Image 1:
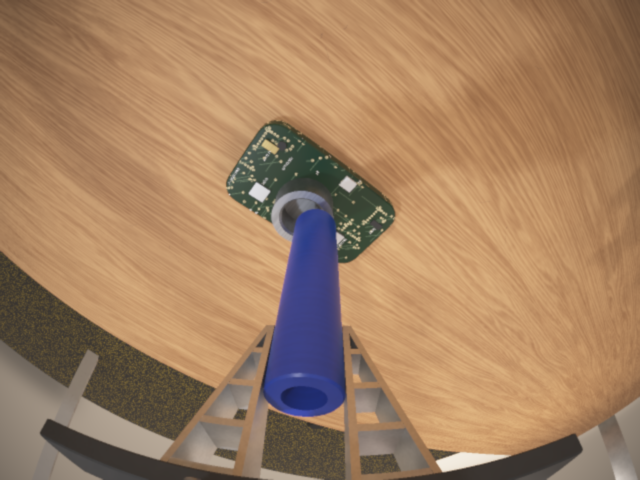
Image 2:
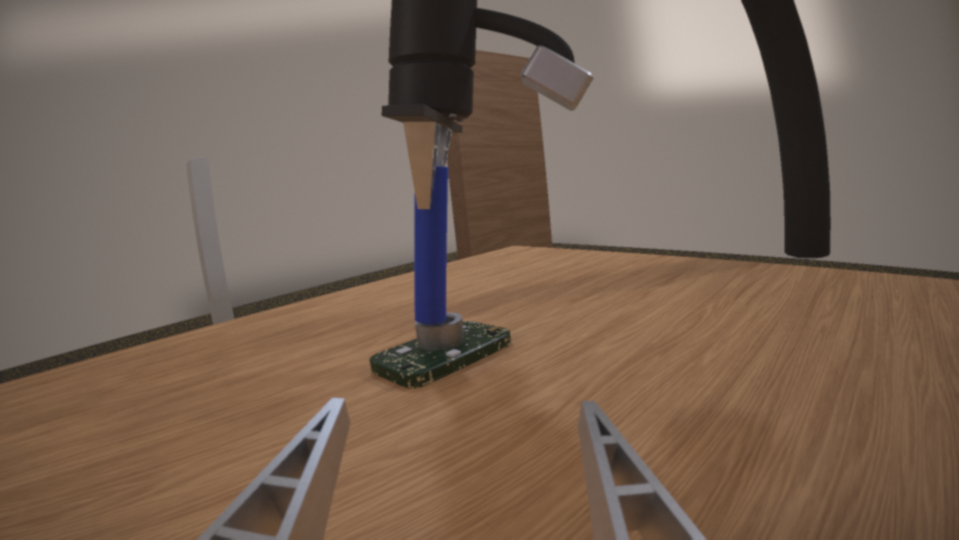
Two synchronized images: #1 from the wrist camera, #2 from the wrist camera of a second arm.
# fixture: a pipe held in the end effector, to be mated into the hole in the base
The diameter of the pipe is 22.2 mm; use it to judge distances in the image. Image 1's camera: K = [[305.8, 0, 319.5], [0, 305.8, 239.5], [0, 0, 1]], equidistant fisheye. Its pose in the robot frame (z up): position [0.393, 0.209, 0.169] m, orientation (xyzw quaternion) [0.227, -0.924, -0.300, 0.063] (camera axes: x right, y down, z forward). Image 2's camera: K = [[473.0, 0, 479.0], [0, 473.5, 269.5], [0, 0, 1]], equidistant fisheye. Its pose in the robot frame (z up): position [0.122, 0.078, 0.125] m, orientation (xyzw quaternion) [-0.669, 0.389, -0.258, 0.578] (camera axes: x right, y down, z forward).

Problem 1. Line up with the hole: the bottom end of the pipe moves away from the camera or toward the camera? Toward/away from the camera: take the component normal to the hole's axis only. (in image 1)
toward
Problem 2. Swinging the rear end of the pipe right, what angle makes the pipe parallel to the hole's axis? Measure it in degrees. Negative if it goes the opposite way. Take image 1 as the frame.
1
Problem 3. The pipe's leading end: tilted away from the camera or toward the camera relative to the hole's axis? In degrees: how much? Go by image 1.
away, 8 degrees
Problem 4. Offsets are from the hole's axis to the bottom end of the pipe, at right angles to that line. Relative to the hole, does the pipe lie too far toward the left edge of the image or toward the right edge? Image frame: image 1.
It lies too far toward the right edge.
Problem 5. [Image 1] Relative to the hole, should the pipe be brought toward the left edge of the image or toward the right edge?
It should be brought toward the left edge.
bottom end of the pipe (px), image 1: (315, 227)
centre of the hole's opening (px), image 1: (302, 218)
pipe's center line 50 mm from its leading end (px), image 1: (311, 281)
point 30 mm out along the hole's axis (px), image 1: (297, 252)
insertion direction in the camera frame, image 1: [0.02, -0.58, 0.81]
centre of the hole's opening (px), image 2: (438, 319)
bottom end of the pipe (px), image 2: (430, 319)
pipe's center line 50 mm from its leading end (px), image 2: (430, 248)
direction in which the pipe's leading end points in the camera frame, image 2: [-0.03, 0.98, 0.22]
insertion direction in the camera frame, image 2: [0.10, 0.97, 0.20]
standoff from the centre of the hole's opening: 3.1 mm
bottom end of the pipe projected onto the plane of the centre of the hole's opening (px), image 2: (430, 323)
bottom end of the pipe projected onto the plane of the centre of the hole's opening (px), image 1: (315, 224)
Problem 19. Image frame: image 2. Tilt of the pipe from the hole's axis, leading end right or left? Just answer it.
left
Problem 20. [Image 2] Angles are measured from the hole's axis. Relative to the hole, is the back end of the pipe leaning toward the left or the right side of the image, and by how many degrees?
Toward the right side, 7 degrees
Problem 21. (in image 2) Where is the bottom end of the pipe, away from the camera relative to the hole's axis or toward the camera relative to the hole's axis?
toward
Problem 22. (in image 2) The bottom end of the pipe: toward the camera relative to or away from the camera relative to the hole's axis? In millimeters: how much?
toward, 6.2 mm
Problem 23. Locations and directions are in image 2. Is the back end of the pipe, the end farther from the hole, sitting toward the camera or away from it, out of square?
Toward the camera
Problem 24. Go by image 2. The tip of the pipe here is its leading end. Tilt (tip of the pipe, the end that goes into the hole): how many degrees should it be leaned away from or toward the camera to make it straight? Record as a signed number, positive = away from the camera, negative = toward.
-2°
